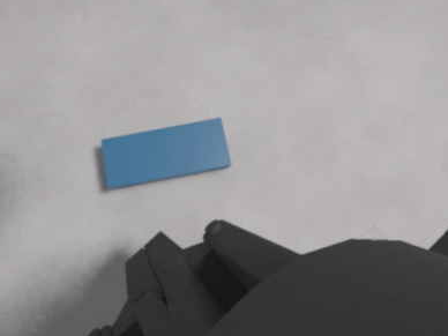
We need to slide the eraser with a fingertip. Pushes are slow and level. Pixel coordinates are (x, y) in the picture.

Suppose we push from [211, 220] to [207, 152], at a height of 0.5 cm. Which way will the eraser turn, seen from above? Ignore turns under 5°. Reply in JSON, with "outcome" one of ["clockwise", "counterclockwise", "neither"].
{"outcome": "counterclockwise"}

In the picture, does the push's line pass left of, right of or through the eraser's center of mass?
Right of it

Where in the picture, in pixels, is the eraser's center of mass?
[165, 154]

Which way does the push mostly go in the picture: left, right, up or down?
up
